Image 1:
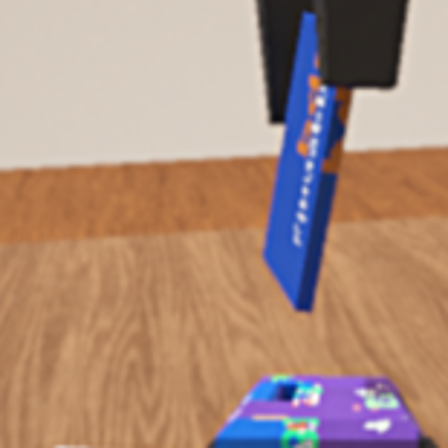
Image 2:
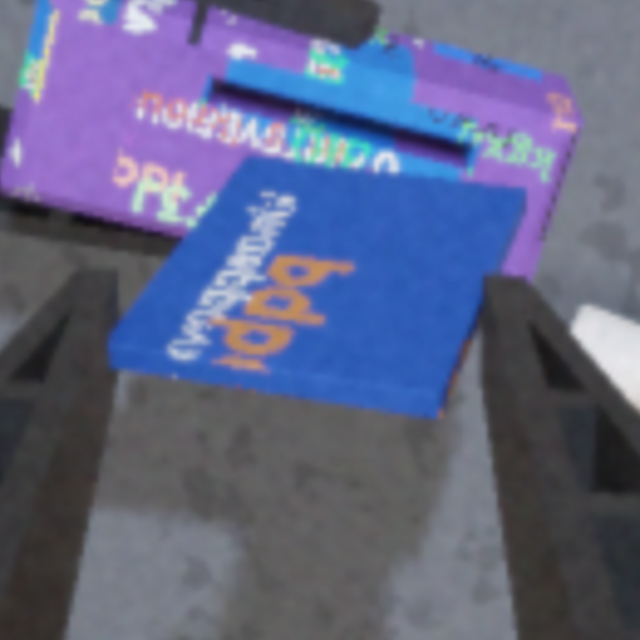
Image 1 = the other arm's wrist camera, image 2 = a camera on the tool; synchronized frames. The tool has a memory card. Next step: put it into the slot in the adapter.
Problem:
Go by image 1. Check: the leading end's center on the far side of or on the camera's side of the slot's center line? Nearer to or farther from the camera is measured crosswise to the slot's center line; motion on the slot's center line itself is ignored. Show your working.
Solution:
Image 1: leading end at (285, 283), slot at (286, 390)
Image 2: leading end at (384, 181), slot at (340, 126)
Let g be the gap along the axis, d the offset away from image 1's camera, and s the offset to the right in image 1
s ≈ -0.3 mm
In image 1 it looks 13.3 mm out along the axis: 0.99 g + 0.1 d = 13.3
In image 2 it looks 3.6 mm across the axis (right is positive): 0.97 d - 0.23 s = 3.6
Solving: g = 13.1 mm, d = 3.6 mm
Answer: far side
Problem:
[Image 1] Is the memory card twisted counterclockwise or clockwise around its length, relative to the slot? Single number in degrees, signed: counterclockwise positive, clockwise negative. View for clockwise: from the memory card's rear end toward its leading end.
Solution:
14
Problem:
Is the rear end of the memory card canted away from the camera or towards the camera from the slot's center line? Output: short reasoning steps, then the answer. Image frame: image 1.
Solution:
If it were straight, the memory card would be seen about 90° from end-on
It's seen about 76° from end-on
Its rear end leans 90 - 76 = 14° towards the camera, so its leading end points away from the camera
Answer: towards
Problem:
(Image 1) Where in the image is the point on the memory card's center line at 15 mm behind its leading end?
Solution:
(306, 165)
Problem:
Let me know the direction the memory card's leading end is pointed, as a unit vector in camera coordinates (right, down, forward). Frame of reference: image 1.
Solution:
[-0.18, 0.93, 0.32]
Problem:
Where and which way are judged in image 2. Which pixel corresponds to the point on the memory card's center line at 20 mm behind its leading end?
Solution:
(317, 297)
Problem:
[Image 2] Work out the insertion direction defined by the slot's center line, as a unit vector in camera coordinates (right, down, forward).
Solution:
[0.02, -0.35, 0.94]
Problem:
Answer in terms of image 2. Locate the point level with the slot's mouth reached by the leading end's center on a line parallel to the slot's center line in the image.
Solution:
(380, 131)
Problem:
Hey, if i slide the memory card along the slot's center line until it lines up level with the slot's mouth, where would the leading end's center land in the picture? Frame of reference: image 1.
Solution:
(284, 387)
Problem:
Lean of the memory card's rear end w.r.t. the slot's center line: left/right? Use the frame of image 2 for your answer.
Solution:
left
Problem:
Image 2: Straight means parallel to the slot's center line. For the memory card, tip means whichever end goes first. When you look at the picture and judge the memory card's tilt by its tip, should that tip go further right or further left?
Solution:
The tip should go further left.
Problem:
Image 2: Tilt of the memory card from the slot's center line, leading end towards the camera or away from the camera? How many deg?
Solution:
6° towards
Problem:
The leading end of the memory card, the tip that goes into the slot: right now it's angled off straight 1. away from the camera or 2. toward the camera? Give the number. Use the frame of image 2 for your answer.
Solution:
2
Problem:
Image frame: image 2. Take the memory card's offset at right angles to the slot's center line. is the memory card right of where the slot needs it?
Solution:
yes
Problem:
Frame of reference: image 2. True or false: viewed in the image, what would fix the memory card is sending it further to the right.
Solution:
False
